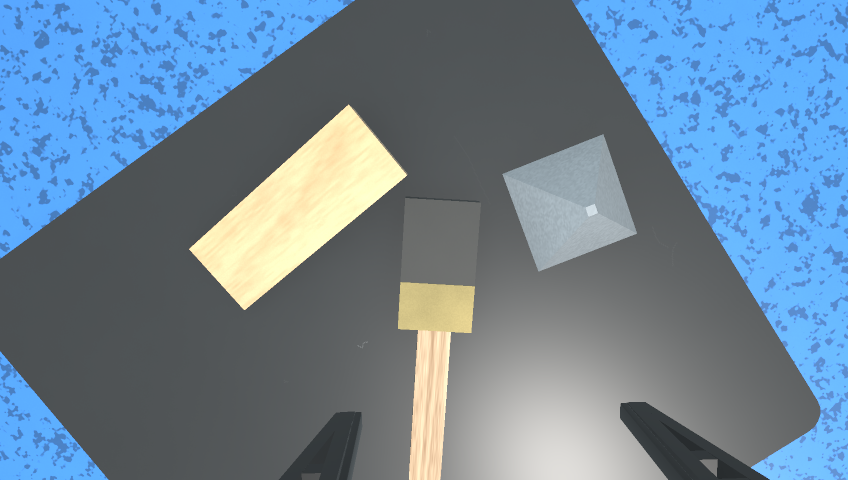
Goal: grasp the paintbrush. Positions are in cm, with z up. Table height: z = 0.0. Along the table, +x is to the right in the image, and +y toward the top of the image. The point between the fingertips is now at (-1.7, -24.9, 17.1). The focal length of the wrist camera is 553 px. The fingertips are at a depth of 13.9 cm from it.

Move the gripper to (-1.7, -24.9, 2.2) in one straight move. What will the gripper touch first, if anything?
Nothing

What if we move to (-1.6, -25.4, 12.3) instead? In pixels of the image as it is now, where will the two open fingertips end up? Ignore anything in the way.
(381, 365) and (572, 359)

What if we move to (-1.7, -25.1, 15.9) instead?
(366, 403) and (603, 395)

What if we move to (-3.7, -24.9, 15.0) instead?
(302, 385) and (526, 377)

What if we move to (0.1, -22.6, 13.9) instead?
(431, 298) and (644, 292)

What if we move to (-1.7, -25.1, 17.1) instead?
(362, 426) and (619, 418)

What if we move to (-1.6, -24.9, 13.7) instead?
(378, 367) and (585, 361)

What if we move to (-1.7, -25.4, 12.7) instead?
(375, 370) and (570, 364)
